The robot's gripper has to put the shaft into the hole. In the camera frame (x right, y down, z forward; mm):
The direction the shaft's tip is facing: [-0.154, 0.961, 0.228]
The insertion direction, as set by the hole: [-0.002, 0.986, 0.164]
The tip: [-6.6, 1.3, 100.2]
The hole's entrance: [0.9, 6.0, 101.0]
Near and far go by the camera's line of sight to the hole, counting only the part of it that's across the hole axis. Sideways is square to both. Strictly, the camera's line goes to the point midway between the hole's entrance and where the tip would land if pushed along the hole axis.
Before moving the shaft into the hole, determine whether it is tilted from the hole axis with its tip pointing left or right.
Left
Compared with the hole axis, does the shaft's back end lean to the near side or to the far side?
Near side
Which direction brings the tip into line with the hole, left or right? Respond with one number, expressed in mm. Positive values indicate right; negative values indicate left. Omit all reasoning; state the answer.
+7.6
